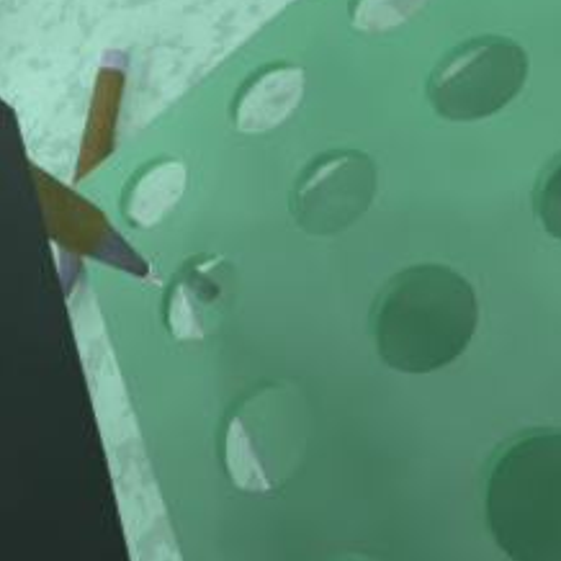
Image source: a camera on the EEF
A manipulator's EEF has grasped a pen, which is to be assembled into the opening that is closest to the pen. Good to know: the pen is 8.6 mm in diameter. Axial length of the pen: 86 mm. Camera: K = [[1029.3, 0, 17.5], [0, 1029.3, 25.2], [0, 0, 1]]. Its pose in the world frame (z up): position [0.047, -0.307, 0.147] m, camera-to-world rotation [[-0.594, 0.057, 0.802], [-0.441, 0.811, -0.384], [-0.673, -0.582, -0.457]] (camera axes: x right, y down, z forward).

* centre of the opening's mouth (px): (198, 294)
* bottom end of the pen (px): (162, 283)
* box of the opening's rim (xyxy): [160, 251, 239, 340]
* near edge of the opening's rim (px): (227, 316)
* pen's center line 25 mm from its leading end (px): (60, 213)
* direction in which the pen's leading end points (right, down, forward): [0.71, 0.55, 0.43]
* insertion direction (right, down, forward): [0.67, 0.58, 0.46]
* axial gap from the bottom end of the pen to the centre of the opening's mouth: 1.6 mm
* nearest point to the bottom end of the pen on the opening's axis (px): (192, 290)
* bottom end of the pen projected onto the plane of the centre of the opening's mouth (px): (167, 287)
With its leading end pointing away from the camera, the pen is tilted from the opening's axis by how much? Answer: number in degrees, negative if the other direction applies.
-1.8
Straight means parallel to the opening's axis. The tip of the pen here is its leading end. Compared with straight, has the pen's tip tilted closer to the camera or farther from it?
Closer to the camera.
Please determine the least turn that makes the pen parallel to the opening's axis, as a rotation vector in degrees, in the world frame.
[2, -3, 0]
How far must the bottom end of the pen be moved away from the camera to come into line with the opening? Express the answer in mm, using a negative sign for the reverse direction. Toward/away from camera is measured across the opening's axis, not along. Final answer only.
-6.9
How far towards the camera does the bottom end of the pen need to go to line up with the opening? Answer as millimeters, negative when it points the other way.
6.9
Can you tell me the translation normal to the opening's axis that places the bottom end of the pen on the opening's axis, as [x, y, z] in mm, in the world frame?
[-7.2, 0.1, 0.0]
